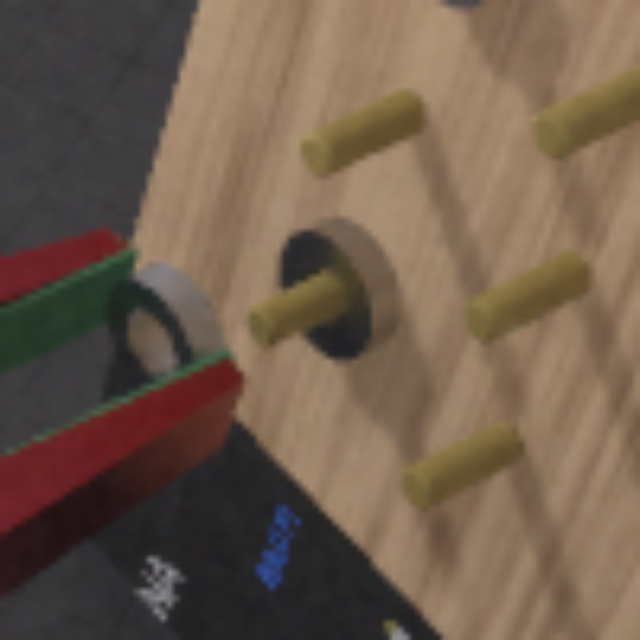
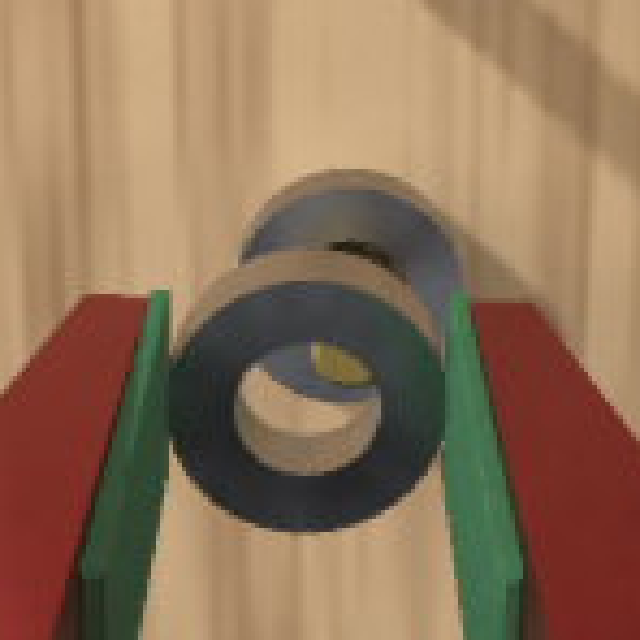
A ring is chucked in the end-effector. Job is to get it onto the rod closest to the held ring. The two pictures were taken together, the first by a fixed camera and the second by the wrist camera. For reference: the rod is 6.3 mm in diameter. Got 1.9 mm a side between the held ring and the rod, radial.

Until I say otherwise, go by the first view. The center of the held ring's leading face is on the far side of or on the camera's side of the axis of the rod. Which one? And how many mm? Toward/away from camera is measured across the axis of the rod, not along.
camera's side, 1.3 mm
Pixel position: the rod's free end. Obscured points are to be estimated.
(258, 329)
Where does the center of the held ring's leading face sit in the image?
(183, 327)
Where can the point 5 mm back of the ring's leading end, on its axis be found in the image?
(155, 342)
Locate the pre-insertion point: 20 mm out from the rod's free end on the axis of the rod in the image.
(146, 383)
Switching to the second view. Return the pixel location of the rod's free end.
(351, 353)
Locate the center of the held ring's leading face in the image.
(307, 371)
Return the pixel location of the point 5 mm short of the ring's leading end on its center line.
(307, 405)
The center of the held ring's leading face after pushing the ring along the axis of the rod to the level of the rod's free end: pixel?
(308, 311)
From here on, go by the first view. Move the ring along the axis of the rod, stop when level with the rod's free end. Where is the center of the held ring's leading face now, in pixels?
(248, 295)
